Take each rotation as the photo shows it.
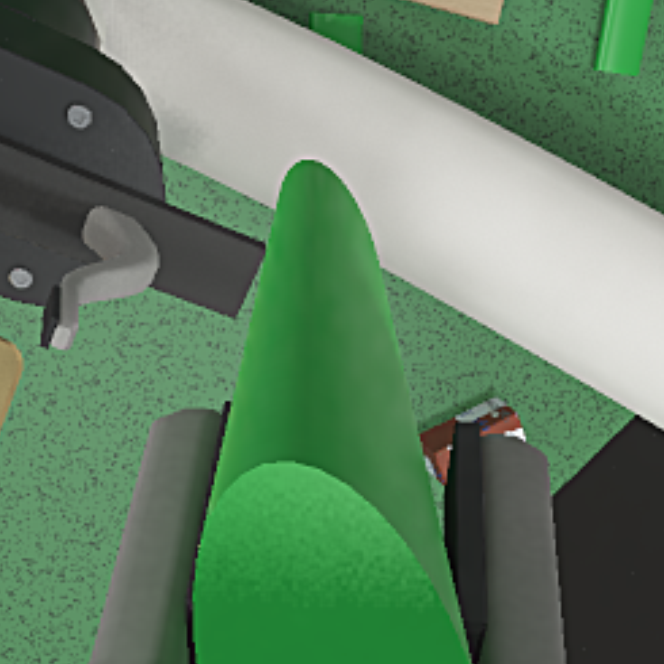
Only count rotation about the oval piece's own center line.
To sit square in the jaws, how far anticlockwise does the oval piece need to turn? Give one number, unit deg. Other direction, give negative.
-20
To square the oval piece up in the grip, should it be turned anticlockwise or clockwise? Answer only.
clockwise
